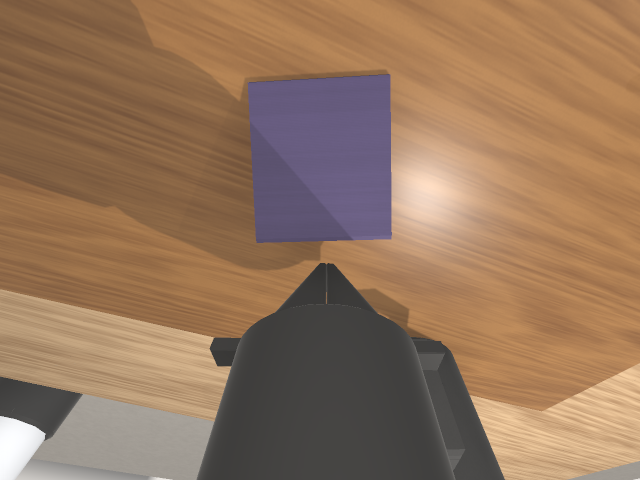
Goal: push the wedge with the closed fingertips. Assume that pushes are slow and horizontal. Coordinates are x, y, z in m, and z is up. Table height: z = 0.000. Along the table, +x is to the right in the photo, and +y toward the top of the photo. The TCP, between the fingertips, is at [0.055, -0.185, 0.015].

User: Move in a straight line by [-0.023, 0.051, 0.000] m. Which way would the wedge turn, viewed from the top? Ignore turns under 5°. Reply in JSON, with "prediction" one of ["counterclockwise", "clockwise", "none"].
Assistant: {"prediction": "clockwise"}

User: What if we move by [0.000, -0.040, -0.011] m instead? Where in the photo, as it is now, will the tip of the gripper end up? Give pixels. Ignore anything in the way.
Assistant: [325, 305]
